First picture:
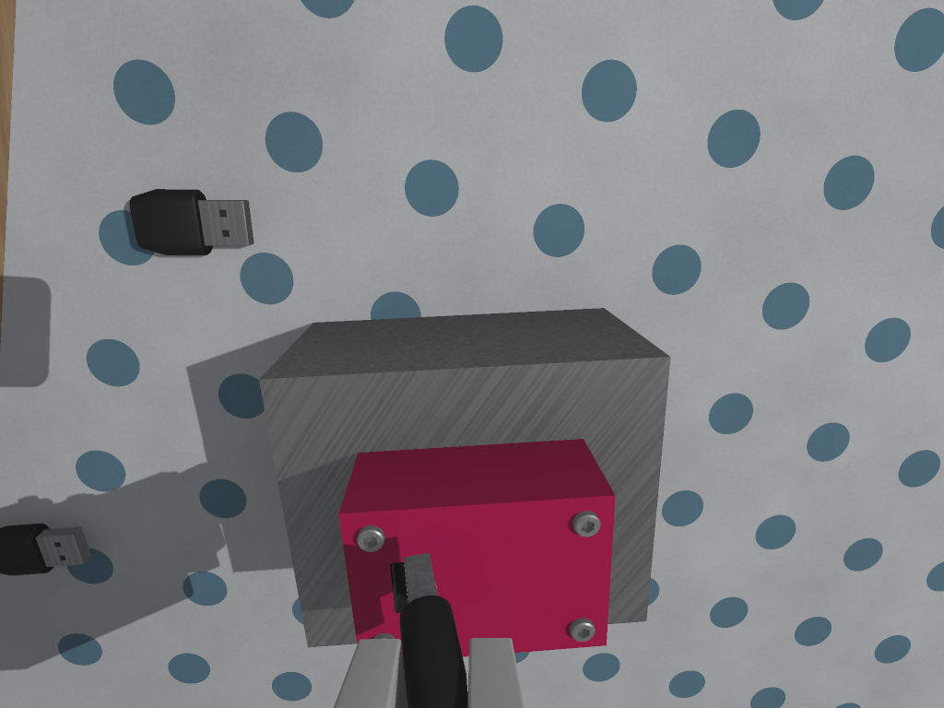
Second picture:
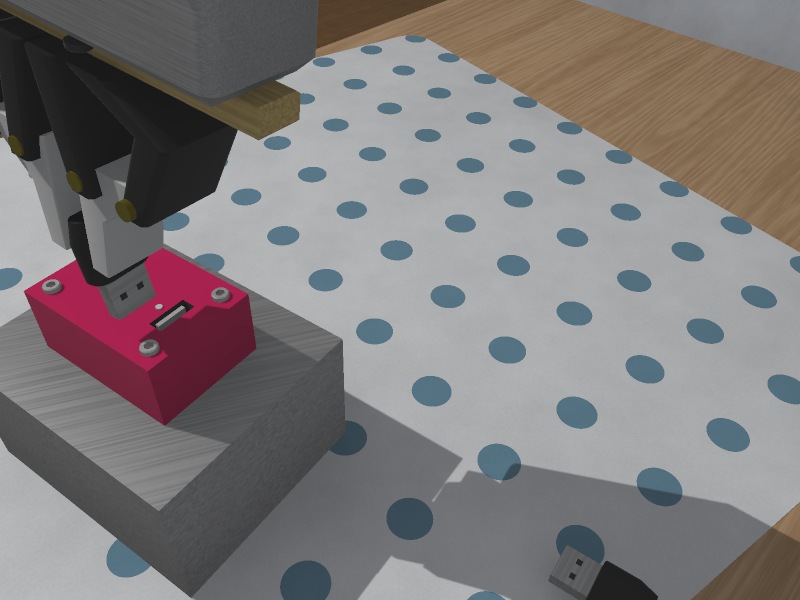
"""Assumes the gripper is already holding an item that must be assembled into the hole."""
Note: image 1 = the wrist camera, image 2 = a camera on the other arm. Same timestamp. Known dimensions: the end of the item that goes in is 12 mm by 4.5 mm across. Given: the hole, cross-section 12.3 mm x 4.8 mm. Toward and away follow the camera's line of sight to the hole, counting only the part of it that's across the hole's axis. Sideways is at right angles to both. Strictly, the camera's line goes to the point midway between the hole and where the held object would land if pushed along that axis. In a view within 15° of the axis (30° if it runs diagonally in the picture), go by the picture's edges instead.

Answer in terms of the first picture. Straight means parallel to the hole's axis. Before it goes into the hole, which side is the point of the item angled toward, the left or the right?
It's angled toward the left.
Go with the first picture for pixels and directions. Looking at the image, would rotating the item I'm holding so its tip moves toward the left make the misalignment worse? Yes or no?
Yes
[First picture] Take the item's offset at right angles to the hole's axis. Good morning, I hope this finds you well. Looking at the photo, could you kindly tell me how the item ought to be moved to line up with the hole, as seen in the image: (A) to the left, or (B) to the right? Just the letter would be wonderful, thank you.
A
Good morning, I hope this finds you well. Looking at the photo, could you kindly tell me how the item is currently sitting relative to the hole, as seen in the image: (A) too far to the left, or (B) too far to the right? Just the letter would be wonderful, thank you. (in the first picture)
B
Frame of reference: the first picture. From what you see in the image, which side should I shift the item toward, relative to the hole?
The left
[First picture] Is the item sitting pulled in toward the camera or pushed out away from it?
Pulled in toward the camera, 8.6 mm.
